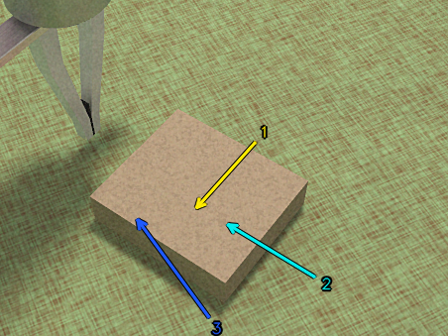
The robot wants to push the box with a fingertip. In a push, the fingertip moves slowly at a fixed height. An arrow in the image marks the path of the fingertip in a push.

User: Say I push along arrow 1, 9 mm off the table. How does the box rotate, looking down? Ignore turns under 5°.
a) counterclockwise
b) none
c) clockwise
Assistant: b
